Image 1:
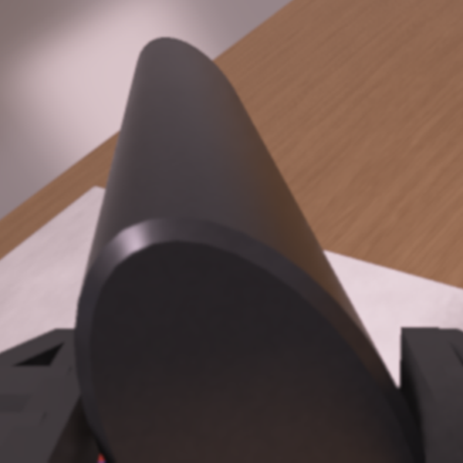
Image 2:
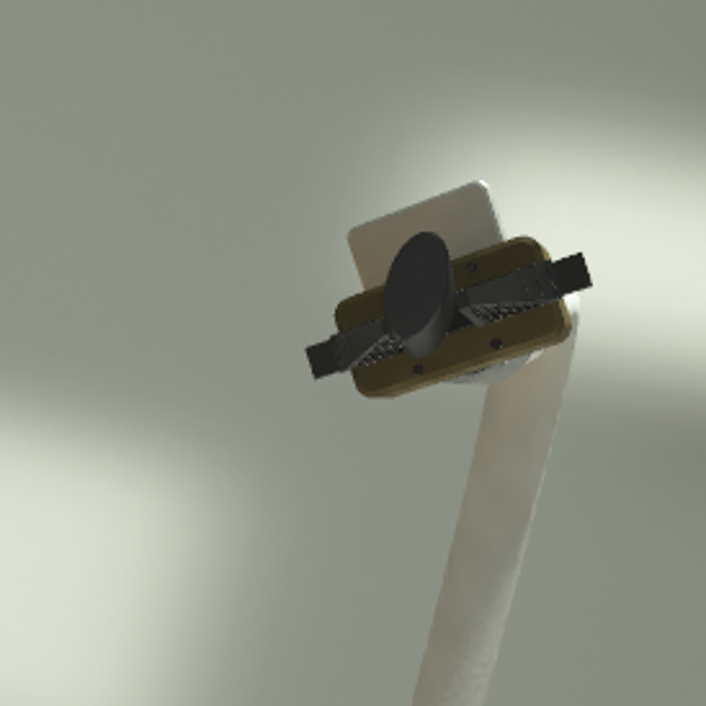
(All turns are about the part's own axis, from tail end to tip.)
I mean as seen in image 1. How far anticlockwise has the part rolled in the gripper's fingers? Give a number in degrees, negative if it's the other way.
30
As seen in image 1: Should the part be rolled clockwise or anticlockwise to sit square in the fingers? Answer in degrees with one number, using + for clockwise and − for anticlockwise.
30
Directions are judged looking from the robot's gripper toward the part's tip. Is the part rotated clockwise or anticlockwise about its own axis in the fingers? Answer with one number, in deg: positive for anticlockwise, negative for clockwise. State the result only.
30
